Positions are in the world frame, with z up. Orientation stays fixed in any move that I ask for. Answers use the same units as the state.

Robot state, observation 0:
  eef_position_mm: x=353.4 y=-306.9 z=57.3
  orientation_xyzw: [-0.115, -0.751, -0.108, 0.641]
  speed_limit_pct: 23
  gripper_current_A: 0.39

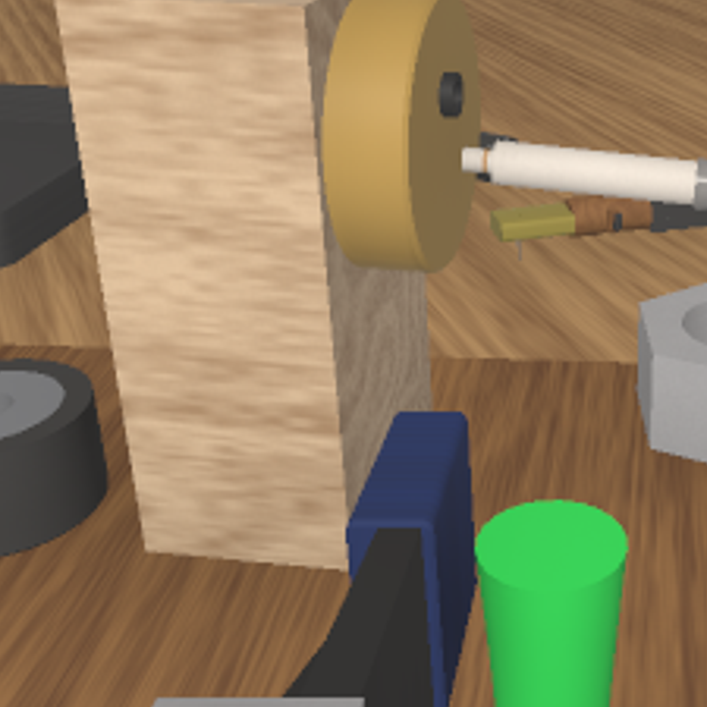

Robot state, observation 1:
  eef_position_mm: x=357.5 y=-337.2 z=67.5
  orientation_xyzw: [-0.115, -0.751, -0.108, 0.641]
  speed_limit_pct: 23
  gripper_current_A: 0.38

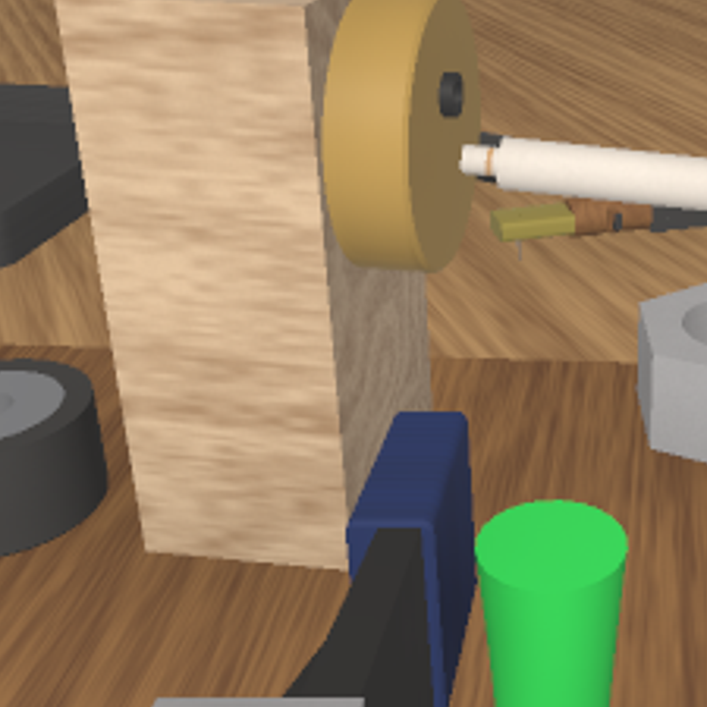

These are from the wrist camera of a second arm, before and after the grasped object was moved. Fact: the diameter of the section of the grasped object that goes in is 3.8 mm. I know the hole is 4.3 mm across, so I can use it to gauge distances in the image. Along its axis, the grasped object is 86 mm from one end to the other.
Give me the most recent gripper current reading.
0.38 A

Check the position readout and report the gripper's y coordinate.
-337.2 mm

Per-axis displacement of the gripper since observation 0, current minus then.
x=4.1 y=-30.3 z=10.2
